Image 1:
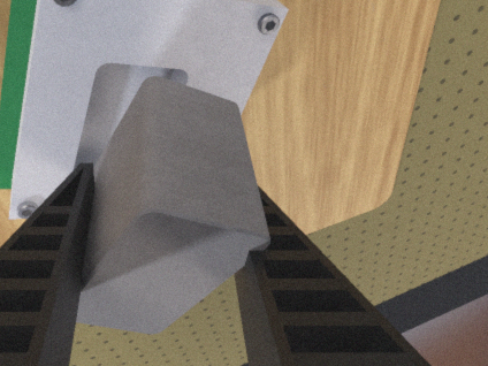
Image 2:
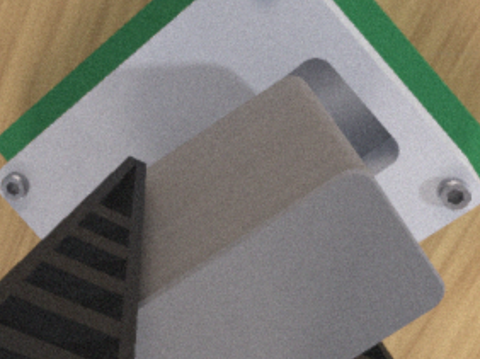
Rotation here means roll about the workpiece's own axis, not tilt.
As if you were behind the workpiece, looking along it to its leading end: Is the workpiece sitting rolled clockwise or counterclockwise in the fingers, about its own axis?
clockwise
